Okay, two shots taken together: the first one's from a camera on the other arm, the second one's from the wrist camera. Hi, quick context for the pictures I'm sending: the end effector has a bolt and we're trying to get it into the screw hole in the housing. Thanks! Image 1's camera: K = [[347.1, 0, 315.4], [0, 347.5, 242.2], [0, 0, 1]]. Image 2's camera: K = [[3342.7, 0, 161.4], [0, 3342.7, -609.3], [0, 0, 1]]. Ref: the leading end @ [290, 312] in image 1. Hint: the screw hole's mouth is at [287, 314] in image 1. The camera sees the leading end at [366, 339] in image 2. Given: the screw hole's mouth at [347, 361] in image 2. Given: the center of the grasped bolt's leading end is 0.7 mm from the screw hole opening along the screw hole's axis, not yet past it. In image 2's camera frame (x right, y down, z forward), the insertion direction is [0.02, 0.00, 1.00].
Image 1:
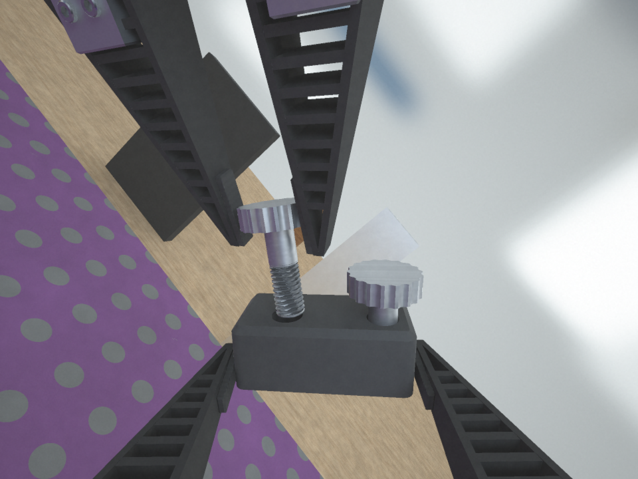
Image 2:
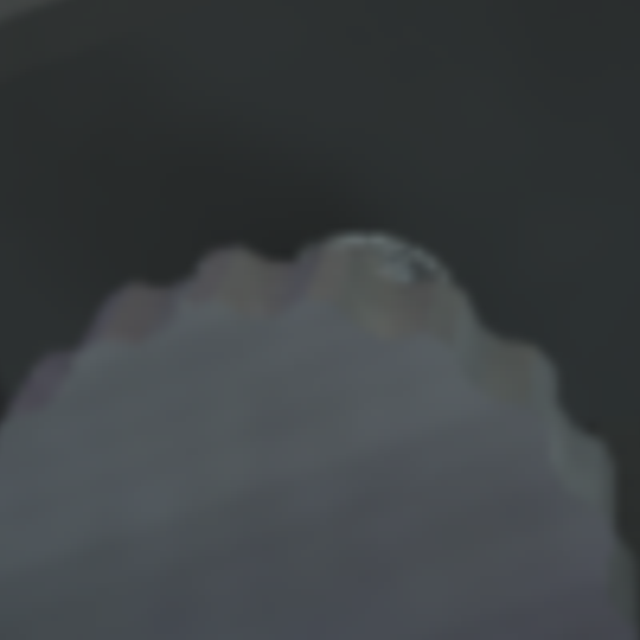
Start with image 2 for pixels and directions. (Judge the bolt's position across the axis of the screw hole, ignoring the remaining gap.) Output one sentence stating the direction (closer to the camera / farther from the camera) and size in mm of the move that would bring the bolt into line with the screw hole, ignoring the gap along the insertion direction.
Move it 1.0 mm farther from the camera.
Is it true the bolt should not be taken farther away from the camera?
No
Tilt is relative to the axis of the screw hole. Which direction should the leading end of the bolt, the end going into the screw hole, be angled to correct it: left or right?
left
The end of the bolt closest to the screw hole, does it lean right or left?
It leans right.
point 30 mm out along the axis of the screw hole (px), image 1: [283, 229]
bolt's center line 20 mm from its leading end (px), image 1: [282, 256]
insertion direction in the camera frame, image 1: [0.02, 0.96, 0.27]
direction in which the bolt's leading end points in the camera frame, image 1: [0.12, 0.97, 0.22]
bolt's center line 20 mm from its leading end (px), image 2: [327, 482]
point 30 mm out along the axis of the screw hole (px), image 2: [375, 597]
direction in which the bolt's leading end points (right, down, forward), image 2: [0.14, 0.00, 0.99]
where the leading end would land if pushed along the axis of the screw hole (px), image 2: [365, 335]
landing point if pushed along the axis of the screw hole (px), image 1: [291, 313]
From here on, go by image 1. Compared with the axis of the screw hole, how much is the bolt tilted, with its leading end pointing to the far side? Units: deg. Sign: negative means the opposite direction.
-3
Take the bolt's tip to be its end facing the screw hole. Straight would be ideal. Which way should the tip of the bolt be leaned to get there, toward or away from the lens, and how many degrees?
Away from the lens, 3°
